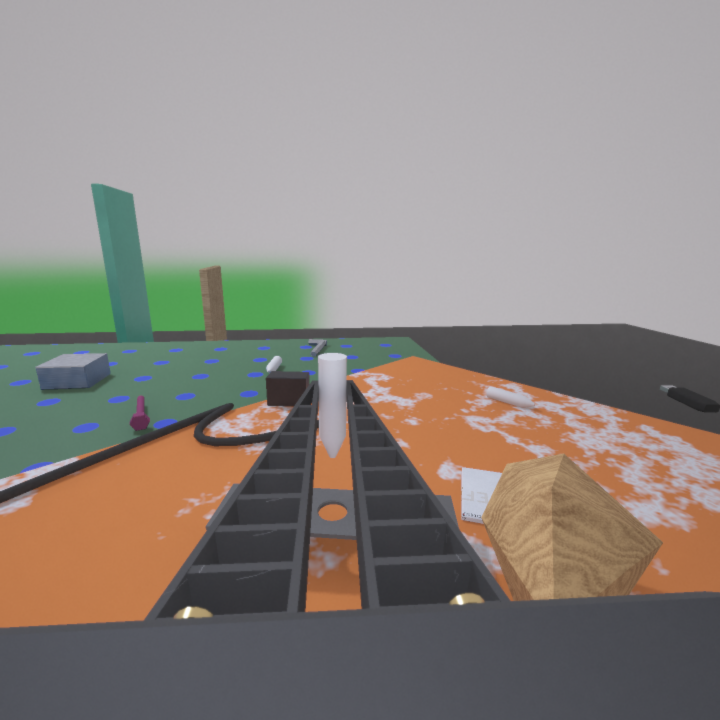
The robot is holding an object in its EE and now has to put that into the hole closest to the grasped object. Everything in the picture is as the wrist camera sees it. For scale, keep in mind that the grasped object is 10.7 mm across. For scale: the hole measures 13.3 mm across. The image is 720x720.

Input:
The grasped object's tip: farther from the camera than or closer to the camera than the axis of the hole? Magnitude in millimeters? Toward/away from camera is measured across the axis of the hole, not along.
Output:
closer, 9.7 mm
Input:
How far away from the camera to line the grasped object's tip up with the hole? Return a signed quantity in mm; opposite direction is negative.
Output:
9.7
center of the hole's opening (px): (332, 509)
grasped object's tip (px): (332, 456)
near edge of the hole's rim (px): (332, 519)
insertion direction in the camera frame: [-0.02, 0.96, 0.28]
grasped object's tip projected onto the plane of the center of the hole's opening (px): (333, 524)
